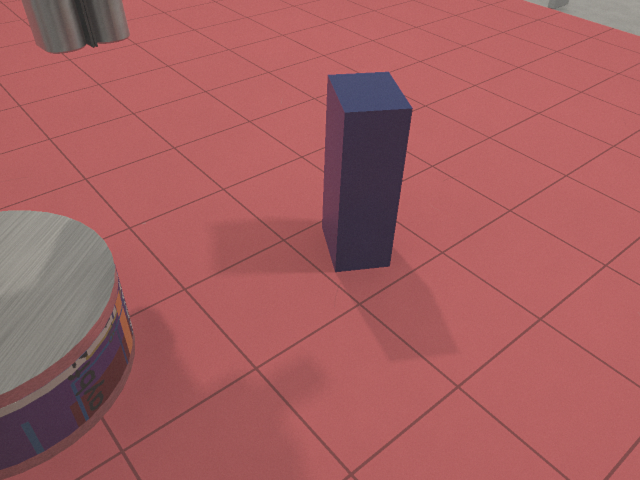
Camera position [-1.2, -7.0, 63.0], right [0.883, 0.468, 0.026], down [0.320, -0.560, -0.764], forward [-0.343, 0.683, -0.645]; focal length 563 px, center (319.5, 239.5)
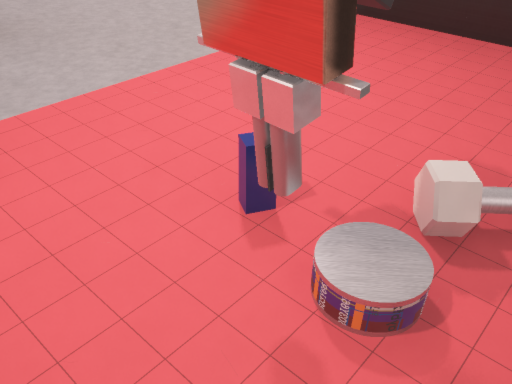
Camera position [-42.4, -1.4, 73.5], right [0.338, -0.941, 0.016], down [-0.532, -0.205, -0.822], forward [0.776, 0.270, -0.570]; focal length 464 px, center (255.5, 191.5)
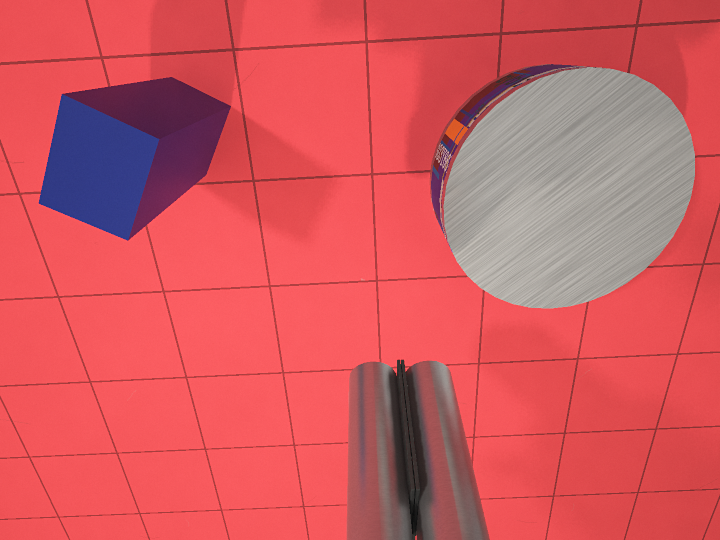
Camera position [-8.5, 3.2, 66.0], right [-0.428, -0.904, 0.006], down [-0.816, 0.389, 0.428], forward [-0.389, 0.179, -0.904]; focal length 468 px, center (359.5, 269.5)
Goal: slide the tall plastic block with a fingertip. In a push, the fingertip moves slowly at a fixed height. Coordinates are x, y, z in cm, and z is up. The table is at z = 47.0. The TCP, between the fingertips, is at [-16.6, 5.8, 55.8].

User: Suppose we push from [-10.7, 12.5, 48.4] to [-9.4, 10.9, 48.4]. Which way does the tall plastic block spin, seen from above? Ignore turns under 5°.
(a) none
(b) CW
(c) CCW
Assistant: c

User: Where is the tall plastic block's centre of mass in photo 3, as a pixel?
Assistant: [153, 145]
